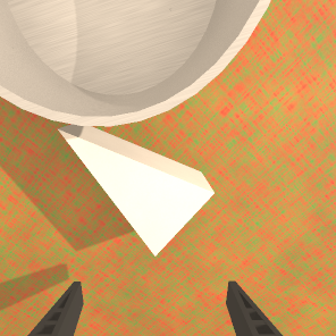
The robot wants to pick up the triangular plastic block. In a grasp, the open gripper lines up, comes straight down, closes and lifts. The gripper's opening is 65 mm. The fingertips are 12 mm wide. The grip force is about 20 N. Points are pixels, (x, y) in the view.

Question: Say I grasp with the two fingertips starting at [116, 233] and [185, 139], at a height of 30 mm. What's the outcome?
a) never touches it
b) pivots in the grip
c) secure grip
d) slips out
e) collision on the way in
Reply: c
